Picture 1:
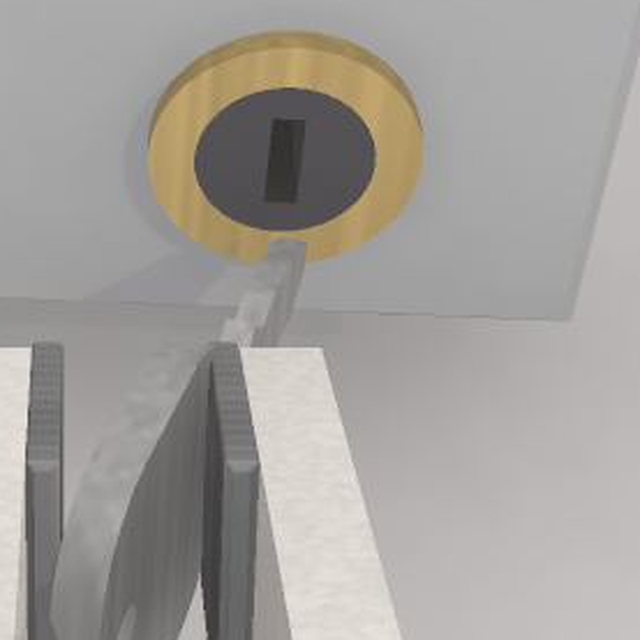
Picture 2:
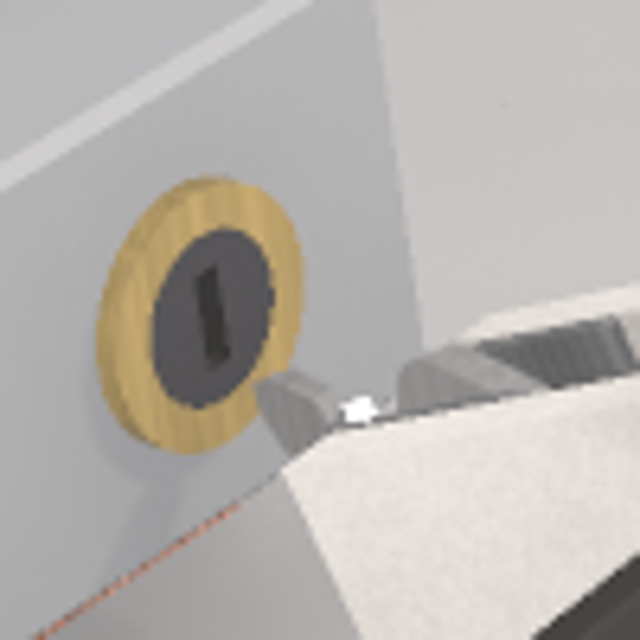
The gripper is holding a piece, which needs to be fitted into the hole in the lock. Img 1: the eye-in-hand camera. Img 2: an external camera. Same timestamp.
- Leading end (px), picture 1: (292, 251)
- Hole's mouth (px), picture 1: (284, 161)
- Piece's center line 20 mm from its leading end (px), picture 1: (213, 406)
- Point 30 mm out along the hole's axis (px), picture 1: (296, 448)
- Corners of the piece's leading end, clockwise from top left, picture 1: (279, 236), (307, 242), (304, 266), (277, 260)
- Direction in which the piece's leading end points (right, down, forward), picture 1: [0.34, -0.62, 0.71]
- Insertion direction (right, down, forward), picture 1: [0.04, -0.73, 0.68]
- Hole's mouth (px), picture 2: (212, 318)
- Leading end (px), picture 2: (267, 391)
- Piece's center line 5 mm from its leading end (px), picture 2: (300, 409)
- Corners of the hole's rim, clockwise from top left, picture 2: (193, 277), (215, 263), (230, 358), (208, 372)
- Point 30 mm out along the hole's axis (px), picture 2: (522, 410)
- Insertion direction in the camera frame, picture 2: [-0.72, -0.14, 0.67]
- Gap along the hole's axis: 4 mm
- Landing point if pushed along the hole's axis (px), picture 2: (231, 380)
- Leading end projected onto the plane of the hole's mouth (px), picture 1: (290, 220)

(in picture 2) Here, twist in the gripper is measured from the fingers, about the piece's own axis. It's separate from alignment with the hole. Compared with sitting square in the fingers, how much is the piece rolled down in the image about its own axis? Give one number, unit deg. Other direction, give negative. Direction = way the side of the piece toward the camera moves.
-1

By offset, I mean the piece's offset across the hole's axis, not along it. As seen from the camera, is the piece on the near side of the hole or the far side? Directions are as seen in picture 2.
far

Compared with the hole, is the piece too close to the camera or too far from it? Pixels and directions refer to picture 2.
Too far

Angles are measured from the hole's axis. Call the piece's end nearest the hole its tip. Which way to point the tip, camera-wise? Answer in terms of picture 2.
Toward the camera.

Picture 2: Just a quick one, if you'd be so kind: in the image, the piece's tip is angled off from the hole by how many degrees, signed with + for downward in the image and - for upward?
-6°
